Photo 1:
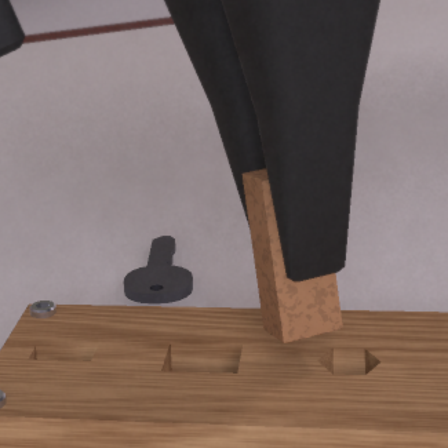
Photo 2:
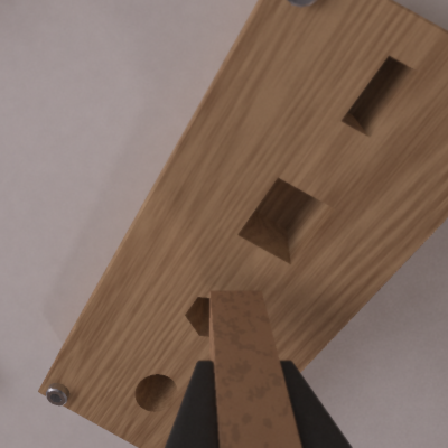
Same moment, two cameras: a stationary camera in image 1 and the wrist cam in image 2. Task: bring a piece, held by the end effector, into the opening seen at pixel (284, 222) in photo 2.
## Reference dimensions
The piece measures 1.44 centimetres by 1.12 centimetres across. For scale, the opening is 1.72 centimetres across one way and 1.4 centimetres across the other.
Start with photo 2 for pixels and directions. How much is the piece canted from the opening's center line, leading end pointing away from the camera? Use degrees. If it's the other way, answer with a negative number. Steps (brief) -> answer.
If it were straight, the piece would be seen about 46° from end-on
It's seen about 44° from end-on
Its back end leans 46 - 44 = 2° closer to the camera, so its leading end points farther from the camera
Answer: +2
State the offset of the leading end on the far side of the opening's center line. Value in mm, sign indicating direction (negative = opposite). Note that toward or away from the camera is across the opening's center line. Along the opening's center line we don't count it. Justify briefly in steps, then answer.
Photo 2: leading end at (234, 317), opening at (284, 222)
Photo 1: leading end at (302, 329), opening at (202, 357)
Let g be the gap along the axis, d the offset away from photo 2's camera, and s the offset to the right in photo 2
s ≈ -11.3 mm
In photo 2 it looks 19.3 mm out along the axis: 0.56 g + 0.83 d + 0.09 s = 19.3
In photo 1 it looks 5.1 mm out along the axis: 0.88 g + 0.19 d + 0.43 s = 5.1
Solving: g = 7.1 mm, d = 19.7 mm
Answer: +19.7
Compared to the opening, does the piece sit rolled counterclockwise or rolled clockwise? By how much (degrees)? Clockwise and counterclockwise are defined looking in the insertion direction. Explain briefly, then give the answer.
Across its leading end, its midline runs from (209, 317) to (259, 317)
Matched to the opening, that would run from (212, 307) to (256, 326)
So it's rolled about 28° counterclockwise
Answer: 28 deg counterclockwise
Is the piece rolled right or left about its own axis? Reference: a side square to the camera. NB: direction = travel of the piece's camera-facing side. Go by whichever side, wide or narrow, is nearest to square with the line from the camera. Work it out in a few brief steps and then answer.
Across its leading end, its midline runs from (209, 317) to (259, 317)
Square to the camera, that would run from (209, 320) to (259, 313)
So it's rolled about 9° right
Answer: Right
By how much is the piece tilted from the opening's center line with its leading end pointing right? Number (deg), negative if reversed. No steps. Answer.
-9
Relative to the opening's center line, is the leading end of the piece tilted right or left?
Left
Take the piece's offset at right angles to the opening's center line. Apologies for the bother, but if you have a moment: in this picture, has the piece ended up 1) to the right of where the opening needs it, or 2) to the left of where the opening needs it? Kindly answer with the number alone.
2
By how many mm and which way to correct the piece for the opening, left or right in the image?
11.3 mm right
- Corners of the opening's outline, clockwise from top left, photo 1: (170, 341), (243, 343), (237, 373), (161, 371)
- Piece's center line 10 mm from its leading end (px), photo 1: (297, 287)
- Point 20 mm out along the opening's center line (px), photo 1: (198, 276)
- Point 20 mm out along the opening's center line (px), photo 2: (293, 290)
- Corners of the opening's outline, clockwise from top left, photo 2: (278, 177), (335, 209), (291, 264), (237, 234)
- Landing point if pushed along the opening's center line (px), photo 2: (236, 293)
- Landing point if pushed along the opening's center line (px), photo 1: (303, 358)
